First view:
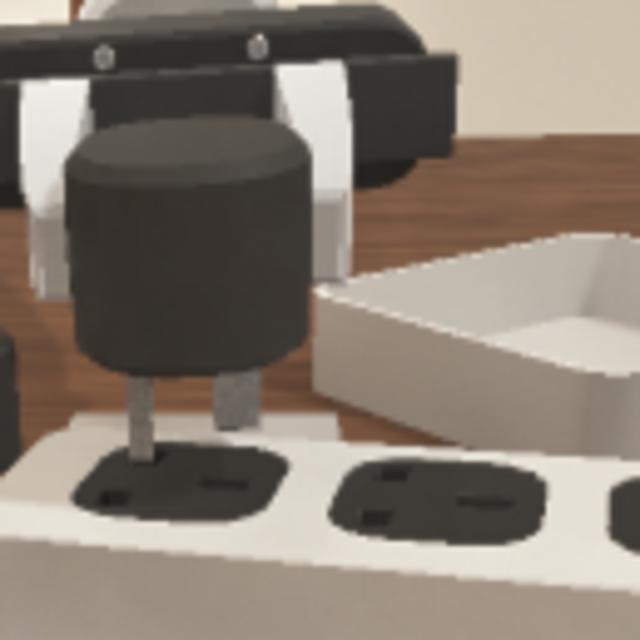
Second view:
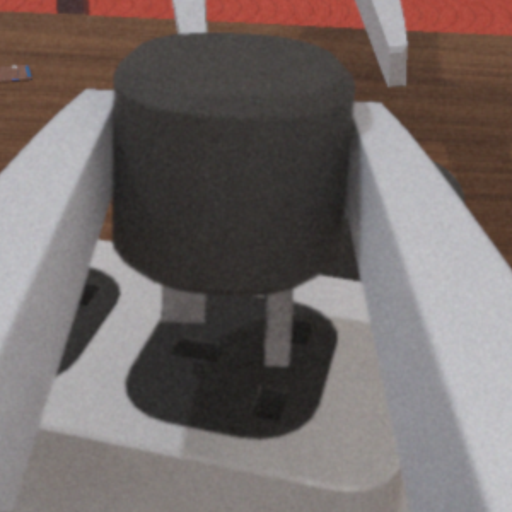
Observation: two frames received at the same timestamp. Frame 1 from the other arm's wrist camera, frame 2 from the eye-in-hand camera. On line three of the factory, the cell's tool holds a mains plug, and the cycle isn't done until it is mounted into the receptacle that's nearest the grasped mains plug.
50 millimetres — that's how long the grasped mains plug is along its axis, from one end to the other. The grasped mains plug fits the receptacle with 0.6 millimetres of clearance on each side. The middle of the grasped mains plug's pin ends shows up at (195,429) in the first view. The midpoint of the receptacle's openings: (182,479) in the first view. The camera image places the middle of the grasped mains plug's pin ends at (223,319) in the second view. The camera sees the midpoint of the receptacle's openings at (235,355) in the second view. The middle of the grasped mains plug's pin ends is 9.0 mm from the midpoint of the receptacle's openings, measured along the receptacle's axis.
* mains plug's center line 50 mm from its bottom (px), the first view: (185,142)
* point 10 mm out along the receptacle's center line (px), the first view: (181,427)
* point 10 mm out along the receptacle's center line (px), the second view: (236,311)
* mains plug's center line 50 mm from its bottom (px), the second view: (235,62)
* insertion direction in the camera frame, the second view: [-0.03, 0.94, 0.33]
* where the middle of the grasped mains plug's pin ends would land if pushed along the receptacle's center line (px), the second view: (222,360)
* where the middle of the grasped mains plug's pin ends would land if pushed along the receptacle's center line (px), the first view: (195,476)
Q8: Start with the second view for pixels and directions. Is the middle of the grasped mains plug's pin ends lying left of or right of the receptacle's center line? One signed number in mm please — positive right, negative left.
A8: -2.5
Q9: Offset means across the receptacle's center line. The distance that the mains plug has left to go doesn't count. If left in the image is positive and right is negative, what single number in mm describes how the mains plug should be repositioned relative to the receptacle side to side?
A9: -2.5 mm
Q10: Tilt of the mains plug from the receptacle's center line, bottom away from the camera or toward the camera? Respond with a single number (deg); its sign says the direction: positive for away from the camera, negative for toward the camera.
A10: -3
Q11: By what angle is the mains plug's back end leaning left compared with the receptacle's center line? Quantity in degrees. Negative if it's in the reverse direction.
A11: -2
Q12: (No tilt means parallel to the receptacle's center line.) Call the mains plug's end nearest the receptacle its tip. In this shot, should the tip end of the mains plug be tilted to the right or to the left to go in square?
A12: It should be tilted to the right.
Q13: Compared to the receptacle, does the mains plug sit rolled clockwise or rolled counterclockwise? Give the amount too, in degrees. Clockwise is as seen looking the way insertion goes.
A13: counterclockwise, 15°
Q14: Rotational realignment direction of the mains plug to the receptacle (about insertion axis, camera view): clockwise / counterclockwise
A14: clockwise
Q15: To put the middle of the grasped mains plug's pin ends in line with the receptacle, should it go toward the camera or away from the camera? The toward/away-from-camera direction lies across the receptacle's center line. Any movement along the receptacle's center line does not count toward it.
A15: away
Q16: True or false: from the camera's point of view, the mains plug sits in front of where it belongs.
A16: True
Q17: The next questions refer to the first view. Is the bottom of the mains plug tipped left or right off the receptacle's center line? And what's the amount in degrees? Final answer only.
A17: right, 2°
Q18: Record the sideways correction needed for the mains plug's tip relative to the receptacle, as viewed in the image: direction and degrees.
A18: Left, 2°
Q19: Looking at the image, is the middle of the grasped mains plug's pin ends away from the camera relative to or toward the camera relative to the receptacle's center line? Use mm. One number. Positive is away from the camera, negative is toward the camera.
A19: 1.5
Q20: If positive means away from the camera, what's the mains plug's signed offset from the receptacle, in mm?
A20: +1.5 mm
